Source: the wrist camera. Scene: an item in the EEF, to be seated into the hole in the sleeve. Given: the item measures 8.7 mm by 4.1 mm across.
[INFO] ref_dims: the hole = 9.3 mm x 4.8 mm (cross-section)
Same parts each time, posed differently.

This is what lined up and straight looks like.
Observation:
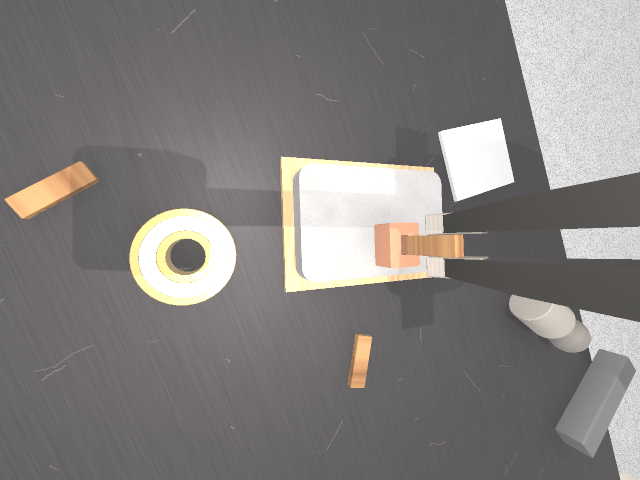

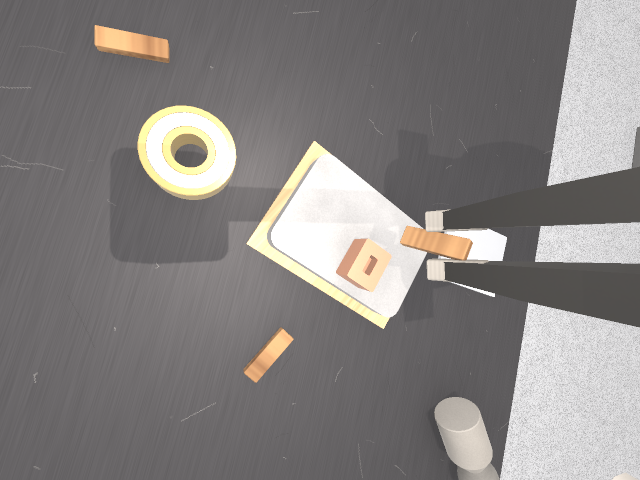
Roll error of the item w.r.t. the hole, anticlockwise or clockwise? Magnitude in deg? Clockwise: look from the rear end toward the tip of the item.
anticlockwise, 10°
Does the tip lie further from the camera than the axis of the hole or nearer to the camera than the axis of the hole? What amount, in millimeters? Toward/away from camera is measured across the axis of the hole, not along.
further, 8.7 mm
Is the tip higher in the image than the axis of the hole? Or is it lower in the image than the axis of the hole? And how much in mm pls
higher, 14.9 mm
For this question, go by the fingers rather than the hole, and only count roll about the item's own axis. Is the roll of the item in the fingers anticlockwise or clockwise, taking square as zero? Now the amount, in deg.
clockwise, 22°

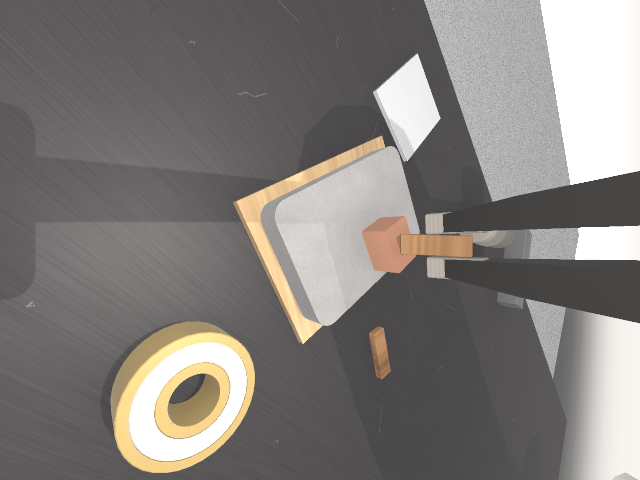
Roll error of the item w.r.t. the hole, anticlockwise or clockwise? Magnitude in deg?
clockwise, 25°
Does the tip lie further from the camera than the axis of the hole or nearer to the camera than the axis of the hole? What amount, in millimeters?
nearer, 2.9 mm
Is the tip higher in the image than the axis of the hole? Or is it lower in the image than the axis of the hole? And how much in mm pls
higher, 0.3 mm
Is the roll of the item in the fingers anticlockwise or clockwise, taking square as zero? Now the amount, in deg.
anticlockwise, 1°

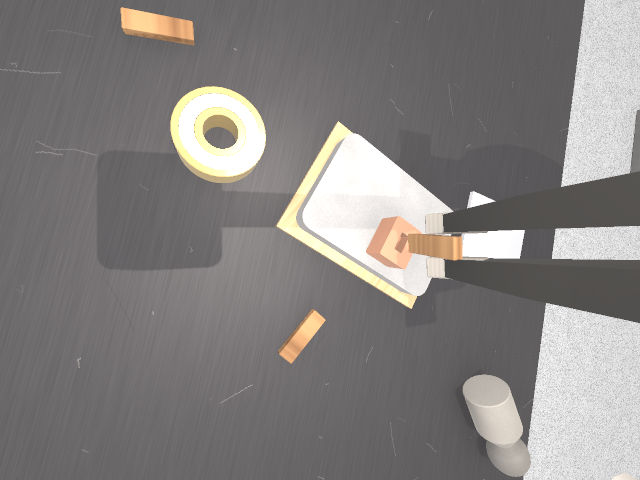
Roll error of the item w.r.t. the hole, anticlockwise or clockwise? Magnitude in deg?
anticlockwise, 35°
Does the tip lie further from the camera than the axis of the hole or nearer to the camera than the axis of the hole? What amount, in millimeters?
0.0 mm
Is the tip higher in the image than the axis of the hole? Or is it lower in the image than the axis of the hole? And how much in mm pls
0.0 mm
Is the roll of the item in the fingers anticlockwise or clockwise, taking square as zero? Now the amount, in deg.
anticlockwise, 2°

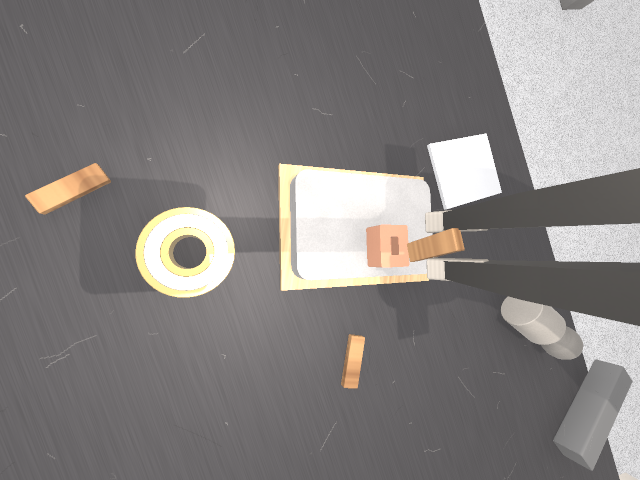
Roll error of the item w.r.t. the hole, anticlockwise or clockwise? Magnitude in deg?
anticlockwise, 2°
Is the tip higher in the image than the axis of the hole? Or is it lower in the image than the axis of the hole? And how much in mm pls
lower, 3.7 mm
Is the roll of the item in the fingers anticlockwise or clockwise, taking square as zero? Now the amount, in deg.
0°

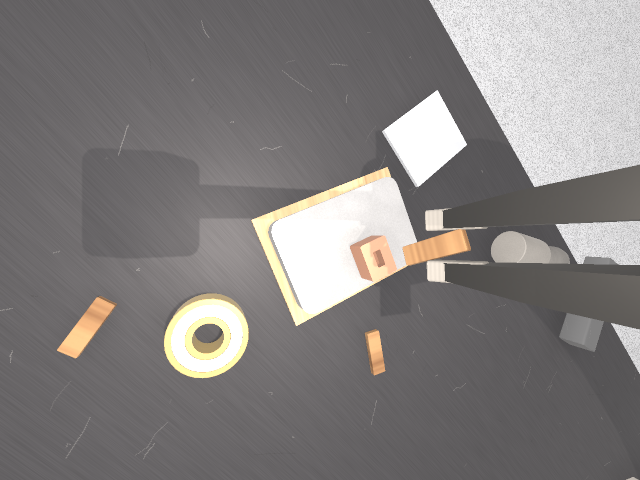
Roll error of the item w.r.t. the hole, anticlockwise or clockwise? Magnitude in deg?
clockwise, 21°
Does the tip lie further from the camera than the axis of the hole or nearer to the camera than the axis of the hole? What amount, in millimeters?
nearer, 2.9 mm
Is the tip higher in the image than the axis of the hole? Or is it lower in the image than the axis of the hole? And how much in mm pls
higher, 2.7 mm
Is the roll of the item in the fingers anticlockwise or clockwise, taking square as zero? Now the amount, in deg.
clockwise, 2°

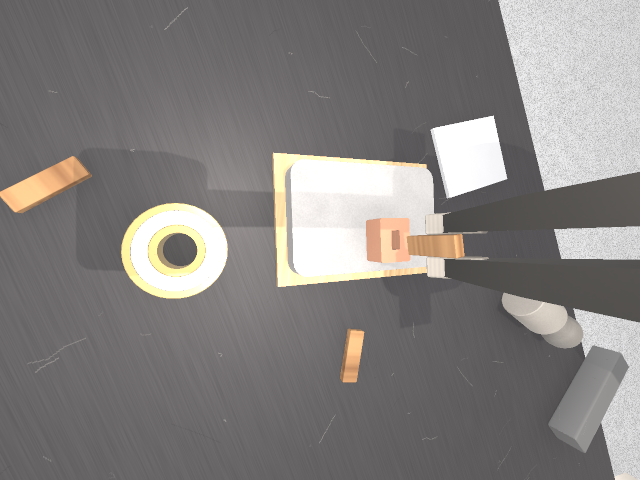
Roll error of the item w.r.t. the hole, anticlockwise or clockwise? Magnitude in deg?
anticlockwise, 6°
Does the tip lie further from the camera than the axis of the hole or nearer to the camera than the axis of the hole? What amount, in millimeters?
further, 3.3 mm
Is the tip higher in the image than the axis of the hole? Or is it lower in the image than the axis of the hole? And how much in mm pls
lower, 2.3 mm
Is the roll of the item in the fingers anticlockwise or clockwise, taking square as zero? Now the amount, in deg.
anticlockwise, 6°

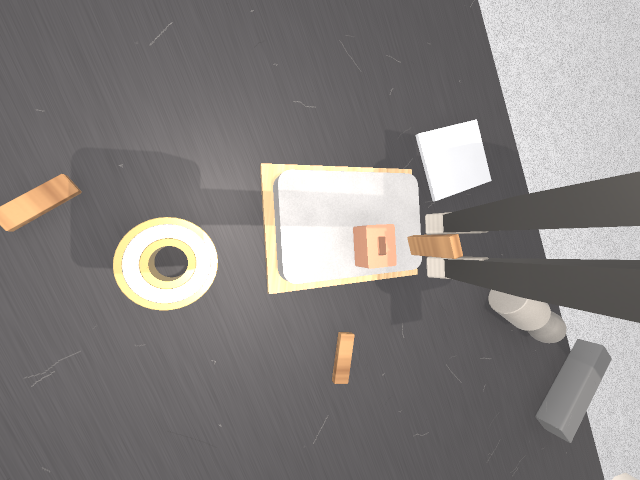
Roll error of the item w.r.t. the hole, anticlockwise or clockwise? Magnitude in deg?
anticlockwise, 11°
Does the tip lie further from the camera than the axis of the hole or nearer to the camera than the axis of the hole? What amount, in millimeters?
further, 7.8 mm
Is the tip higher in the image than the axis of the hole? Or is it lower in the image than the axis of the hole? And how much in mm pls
higher, 0.8 mm
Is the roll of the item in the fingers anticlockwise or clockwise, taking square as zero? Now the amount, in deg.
anticlockwise, 13°
